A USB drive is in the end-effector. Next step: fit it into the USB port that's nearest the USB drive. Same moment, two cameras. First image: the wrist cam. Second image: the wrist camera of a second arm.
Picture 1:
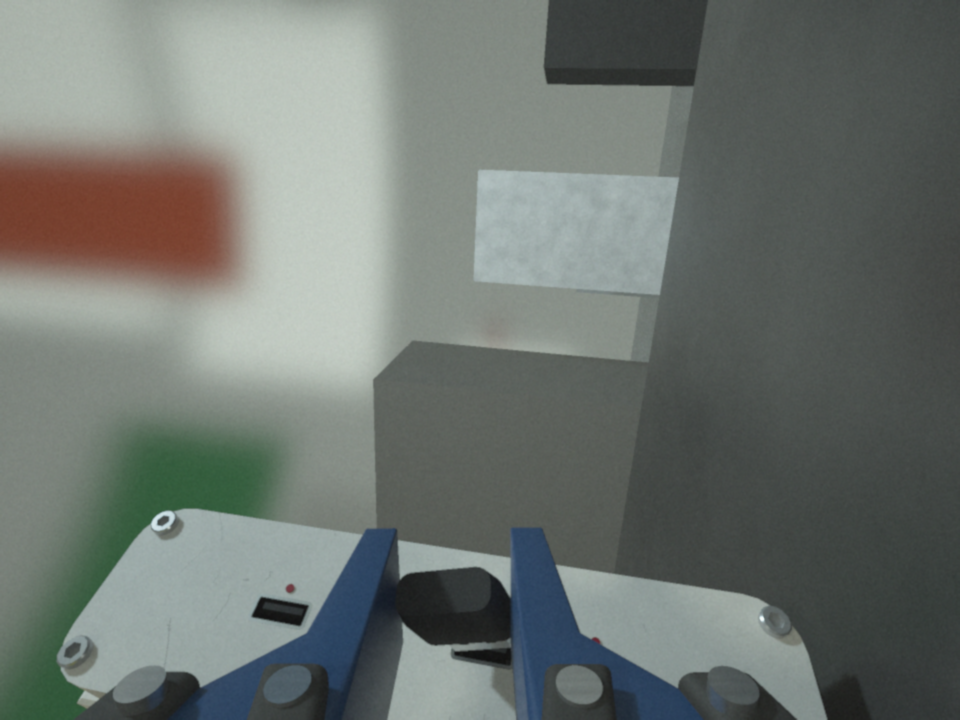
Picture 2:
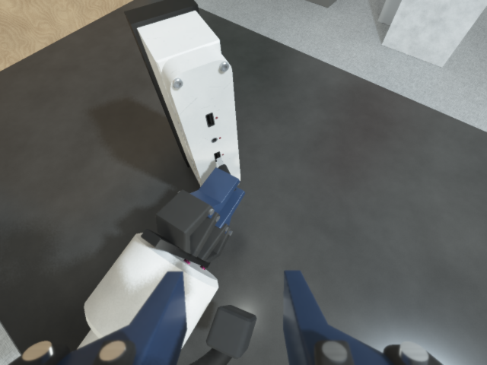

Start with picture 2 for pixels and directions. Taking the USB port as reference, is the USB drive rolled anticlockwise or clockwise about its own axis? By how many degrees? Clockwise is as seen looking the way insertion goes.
10° anticlockwise
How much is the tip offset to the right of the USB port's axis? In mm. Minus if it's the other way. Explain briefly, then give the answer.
Tip at (220, 162), USB port at (217, 156)
Gap along the axis ≈ 6.7 mm
Pushed straight in, it lands at (217, 156)
Its miss has a component of 0.0 px to the left
Scale that way ≈ 1.1 px/mm
Offset = 0.0 / 1.1 = 0.0 mm
Answer: 0.0
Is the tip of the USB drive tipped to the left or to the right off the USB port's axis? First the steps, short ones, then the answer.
Tip at (220, 162)
10 mm back along its center line: (223, 169)
If it were straight, that would be at (225, 170)
The difference has a component of 1.2 px to the left
At about 1.15 px/mm, that's 1.2 / 1.15 = 1.0 mm
Its rear end leans asin(1.0 / 10) = 6° that way, so its tip points to the right
Answer: right
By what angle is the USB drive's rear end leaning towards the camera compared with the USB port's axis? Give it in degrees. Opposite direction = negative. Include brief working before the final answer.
If it were straight, the USB drive would be seen about 57° from end-on
It's seen about 45° from end-on
Its rear end leans 57 - 45 = 12° nearer to the camera, so its tip points further from the camera
Answer: 12
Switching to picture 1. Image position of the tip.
(483, 637)
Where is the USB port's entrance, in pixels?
(483, 648)
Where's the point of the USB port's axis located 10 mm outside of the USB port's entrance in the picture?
(482, 630)
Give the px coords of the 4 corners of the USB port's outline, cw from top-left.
(457, 632), (513, 642), (510, 666), (453, 655)
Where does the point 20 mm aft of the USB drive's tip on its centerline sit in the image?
(458, 609)
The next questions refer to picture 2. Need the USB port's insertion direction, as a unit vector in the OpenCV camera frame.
[-0.46, -0.76, 0.45]
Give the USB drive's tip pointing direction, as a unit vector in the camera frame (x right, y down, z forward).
[-0.32, -0.71, 0.63]
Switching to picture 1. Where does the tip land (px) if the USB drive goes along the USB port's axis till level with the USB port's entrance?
(483, 648)
